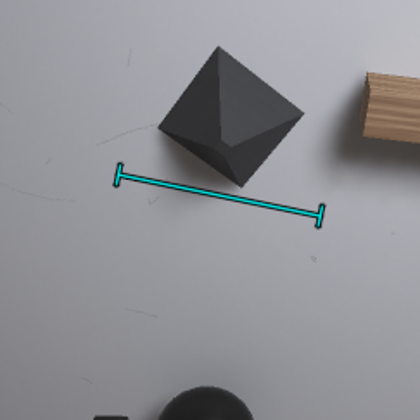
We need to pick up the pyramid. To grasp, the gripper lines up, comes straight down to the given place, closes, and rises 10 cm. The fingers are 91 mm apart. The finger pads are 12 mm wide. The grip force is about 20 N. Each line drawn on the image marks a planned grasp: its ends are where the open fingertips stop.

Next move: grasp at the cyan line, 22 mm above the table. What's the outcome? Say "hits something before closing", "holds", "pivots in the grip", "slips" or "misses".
misses
